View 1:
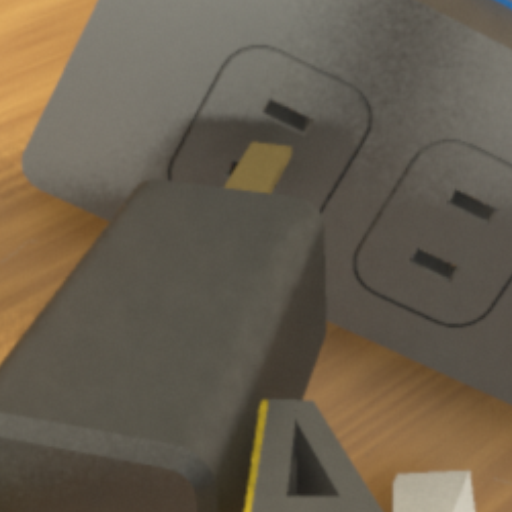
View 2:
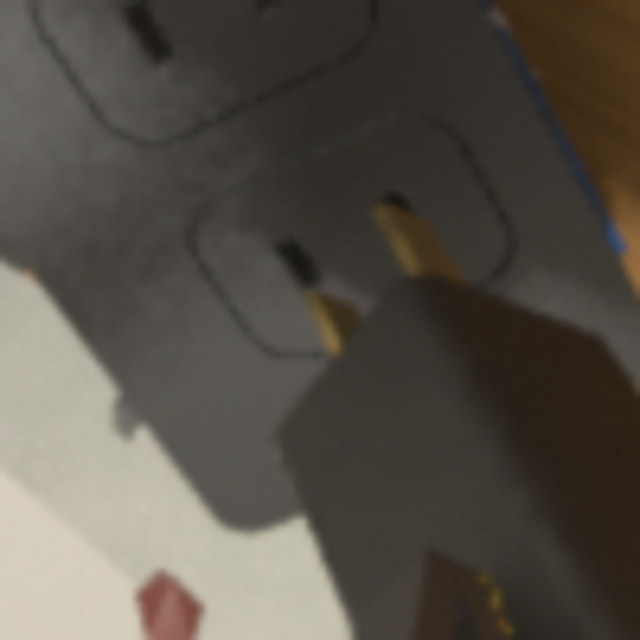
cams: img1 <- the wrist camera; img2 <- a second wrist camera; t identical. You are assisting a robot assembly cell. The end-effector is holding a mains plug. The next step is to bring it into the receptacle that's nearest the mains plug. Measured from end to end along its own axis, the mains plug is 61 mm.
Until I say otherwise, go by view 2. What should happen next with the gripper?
Swing the mains plug's tail end 10° left and 7° toward the camera, pivoting on its tip. Turn it 29° clockwise, as seen from its tail end. Move the mains plug 0.9 mm left and 2.7 mm away from the camera. Then guide it straight in.

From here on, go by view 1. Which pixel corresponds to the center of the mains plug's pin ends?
(274, 182)

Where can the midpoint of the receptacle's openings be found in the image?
(268, 148)

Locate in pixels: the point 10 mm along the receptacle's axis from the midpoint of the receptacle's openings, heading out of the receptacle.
(262, 180)

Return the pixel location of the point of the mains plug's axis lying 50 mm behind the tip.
(133, 443)

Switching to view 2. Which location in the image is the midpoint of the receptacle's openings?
(350, 242)

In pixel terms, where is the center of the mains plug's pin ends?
(363, 257)

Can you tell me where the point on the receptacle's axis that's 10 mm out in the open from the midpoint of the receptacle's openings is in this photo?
(366, 300)

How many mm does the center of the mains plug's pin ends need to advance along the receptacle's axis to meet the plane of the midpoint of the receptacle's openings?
6.3 mm

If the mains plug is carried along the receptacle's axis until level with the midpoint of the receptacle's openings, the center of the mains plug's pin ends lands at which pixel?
(353, 221)

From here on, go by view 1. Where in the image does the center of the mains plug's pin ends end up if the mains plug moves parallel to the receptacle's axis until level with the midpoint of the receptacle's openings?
(277, 162)

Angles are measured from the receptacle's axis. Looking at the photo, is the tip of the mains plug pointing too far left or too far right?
It's pointing too far right.

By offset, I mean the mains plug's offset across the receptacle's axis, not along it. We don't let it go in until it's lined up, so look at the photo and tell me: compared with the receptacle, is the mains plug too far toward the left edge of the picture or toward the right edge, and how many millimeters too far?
Toward the right edge, 1.8 mm
